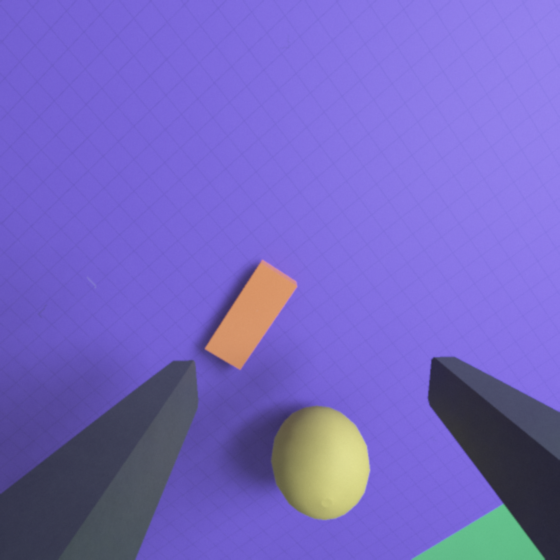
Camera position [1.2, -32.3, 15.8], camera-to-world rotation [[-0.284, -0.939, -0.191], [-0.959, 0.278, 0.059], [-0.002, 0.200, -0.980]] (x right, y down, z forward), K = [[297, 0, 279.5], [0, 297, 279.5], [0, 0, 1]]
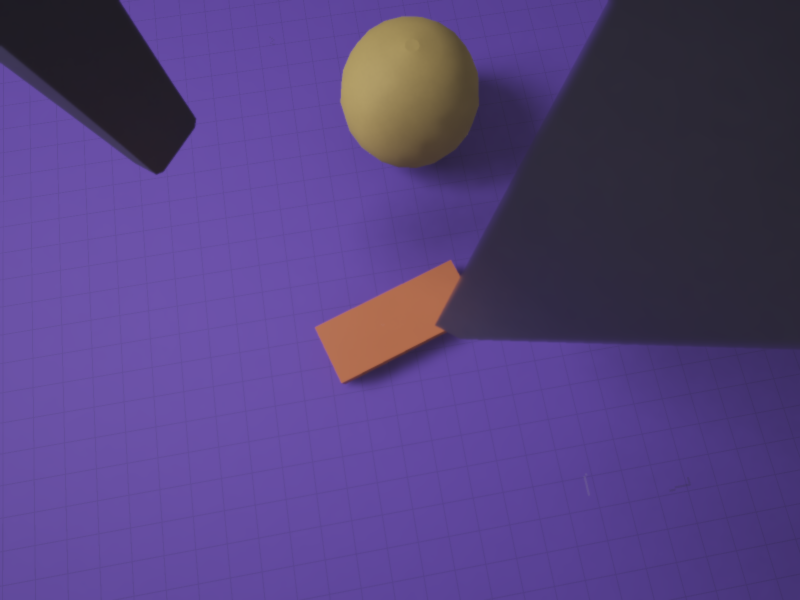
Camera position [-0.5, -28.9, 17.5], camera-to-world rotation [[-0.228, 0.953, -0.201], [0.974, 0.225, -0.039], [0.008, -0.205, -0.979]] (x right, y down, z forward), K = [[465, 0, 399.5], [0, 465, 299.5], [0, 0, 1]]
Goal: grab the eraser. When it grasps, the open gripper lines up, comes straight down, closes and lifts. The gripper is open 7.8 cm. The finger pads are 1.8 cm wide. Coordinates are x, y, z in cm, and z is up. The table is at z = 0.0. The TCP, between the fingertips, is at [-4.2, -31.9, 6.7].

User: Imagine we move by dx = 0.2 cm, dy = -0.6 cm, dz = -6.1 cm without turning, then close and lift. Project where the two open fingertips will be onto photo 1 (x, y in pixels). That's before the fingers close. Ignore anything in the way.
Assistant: [238, 315] and [383, 313]

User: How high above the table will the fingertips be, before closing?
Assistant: 0.5 cm

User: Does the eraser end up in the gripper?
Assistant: No.
